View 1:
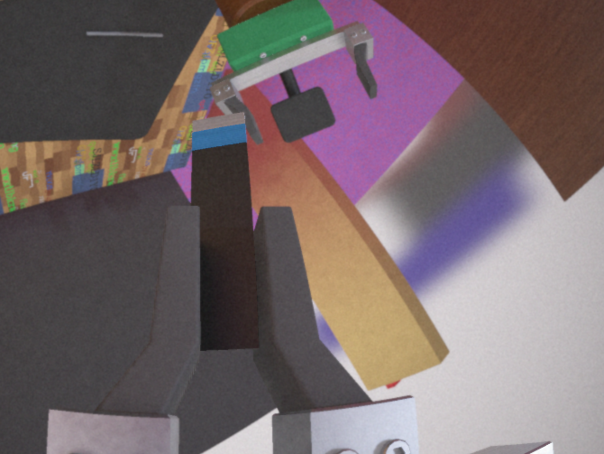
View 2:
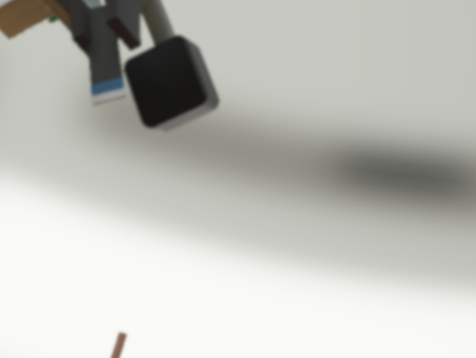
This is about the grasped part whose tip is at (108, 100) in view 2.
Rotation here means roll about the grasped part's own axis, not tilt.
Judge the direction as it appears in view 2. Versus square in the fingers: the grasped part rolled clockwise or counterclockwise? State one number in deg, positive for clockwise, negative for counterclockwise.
+16
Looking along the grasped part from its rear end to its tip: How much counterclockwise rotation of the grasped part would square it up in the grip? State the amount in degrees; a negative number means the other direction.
-16
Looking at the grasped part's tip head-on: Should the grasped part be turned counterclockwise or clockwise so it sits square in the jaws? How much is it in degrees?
Counterclockwise, 16 deg
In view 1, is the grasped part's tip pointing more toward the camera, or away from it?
Away
